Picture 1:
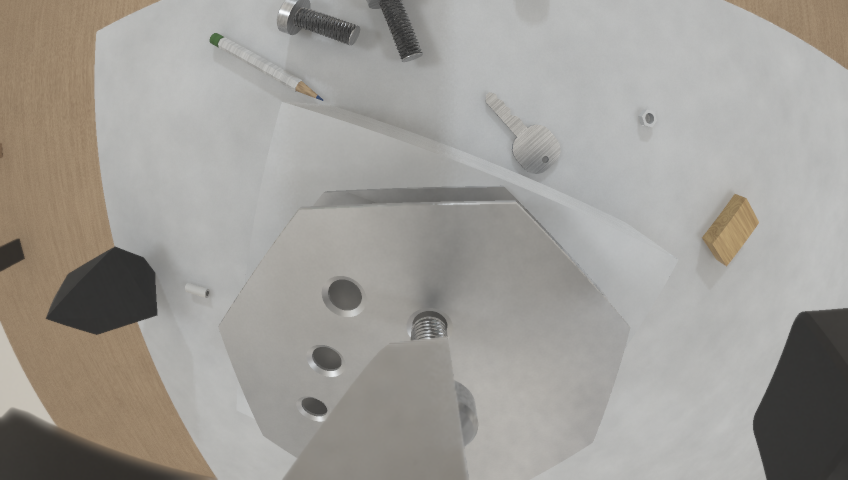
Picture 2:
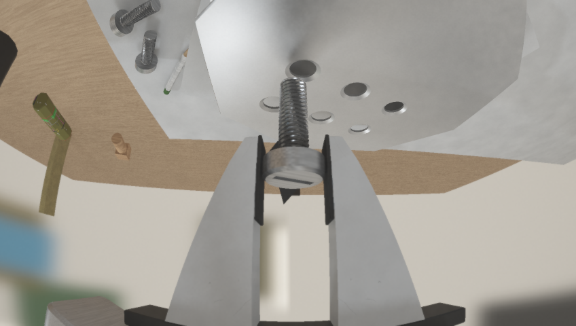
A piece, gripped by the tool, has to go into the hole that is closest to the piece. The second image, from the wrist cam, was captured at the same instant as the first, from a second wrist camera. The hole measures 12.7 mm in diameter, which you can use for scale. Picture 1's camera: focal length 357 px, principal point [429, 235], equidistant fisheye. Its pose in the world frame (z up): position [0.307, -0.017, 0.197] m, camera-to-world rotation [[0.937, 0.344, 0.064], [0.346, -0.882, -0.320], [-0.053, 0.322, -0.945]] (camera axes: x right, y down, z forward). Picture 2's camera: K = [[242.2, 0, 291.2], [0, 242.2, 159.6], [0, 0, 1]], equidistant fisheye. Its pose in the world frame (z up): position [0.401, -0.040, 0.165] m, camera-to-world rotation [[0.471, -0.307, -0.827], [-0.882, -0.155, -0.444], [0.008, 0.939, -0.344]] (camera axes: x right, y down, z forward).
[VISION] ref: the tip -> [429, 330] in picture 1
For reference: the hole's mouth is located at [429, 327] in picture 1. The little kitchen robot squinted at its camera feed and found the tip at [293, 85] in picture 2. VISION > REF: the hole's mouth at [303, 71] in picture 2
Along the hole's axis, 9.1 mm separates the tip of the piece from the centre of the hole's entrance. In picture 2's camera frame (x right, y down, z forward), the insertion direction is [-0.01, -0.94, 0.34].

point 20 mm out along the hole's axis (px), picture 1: [426, 362]
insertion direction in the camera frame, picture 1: [0.05, -0.32, 0.95]
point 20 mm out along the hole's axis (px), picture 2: [304, 107]
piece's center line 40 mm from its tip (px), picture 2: [293, 170]
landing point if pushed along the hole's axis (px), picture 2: [292, 70]
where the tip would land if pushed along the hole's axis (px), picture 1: [430, 316]
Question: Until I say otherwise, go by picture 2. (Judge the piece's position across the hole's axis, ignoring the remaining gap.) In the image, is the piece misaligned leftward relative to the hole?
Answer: Yes
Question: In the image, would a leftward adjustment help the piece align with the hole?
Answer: No
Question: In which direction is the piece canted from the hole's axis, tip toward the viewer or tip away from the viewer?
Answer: away
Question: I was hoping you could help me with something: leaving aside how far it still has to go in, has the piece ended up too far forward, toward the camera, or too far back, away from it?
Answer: forward
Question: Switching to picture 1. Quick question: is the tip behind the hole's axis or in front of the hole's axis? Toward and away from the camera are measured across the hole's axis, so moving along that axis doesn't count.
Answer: in front
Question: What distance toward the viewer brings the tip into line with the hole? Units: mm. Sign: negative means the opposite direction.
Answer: -4.8
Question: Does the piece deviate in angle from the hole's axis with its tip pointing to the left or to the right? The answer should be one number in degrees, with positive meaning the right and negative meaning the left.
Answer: -3
